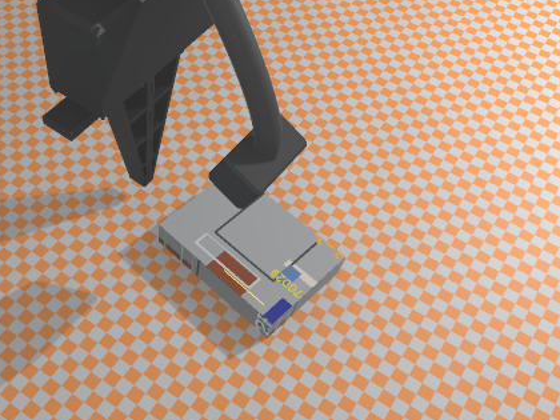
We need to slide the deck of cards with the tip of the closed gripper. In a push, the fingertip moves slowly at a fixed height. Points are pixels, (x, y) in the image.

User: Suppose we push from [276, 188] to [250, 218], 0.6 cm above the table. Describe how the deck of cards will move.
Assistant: It slides, and turns counterclockwise by about 10° (seen from above).
